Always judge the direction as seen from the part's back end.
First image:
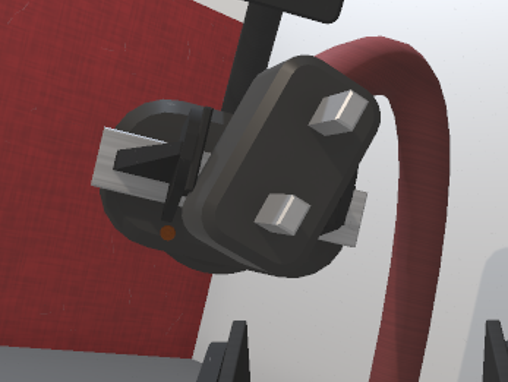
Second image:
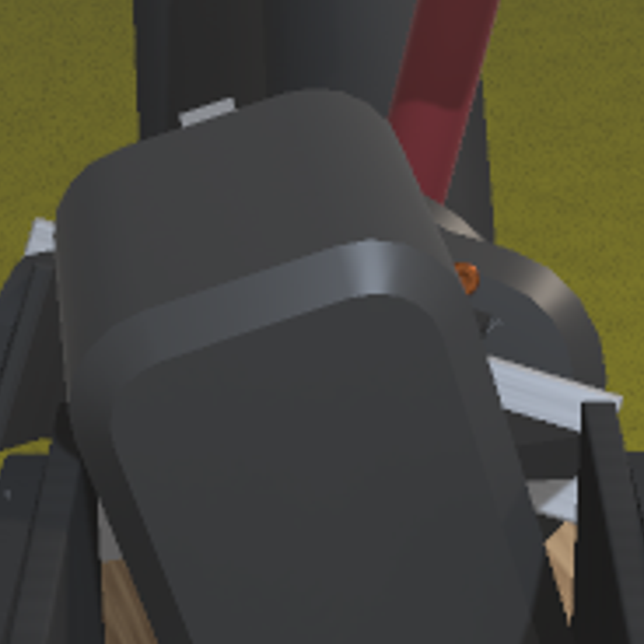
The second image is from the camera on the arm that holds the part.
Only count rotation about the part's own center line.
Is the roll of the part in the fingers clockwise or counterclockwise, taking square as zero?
Counterclockwise
